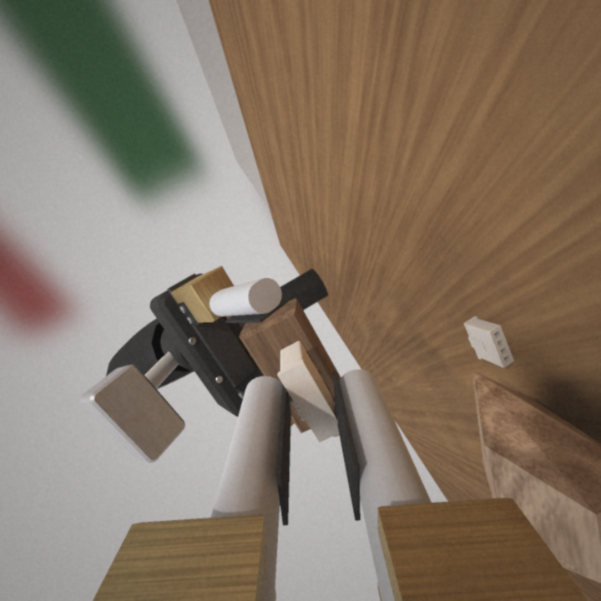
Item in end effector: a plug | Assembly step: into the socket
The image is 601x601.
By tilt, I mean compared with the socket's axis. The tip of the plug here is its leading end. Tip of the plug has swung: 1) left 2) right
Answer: 1
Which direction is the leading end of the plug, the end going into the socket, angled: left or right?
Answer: left
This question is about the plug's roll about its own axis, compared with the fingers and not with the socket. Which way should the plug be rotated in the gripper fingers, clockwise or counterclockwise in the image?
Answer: Clockwise
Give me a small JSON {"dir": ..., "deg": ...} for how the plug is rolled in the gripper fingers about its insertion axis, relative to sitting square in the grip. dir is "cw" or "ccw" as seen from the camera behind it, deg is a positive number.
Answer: {"dir": "ccw", "deg": 24}
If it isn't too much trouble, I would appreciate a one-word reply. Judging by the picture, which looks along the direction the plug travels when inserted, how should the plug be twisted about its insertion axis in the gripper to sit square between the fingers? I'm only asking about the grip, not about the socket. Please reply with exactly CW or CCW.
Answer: CW
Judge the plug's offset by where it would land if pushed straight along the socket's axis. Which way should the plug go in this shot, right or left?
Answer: It should go right.
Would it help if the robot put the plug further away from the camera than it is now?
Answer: Yes
